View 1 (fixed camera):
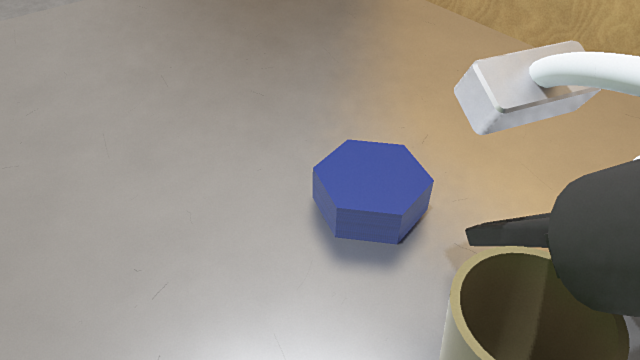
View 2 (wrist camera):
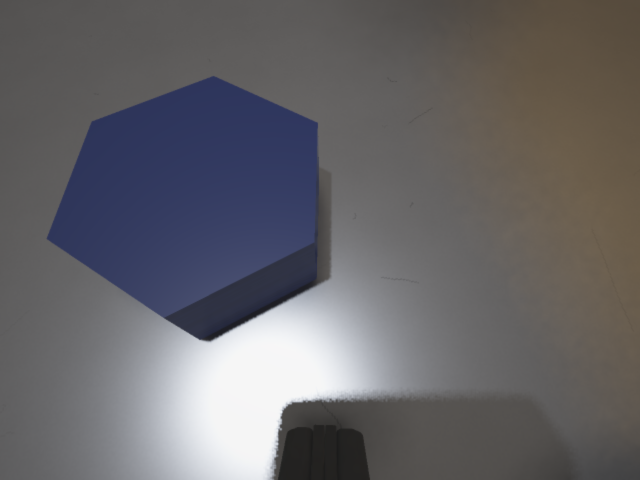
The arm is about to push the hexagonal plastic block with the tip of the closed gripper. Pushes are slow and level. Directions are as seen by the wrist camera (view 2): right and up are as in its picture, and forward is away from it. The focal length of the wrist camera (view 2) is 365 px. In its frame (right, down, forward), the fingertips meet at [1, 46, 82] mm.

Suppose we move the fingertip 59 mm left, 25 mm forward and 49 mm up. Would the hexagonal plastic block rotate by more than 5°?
Yes.

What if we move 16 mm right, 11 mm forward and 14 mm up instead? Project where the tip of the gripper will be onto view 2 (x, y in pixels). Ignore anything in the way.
[387, 365]

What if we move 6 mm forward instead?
[324, 431]

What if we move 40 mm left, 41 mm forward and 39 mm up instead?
[203, 259]

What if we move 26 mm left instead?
[208, 444]
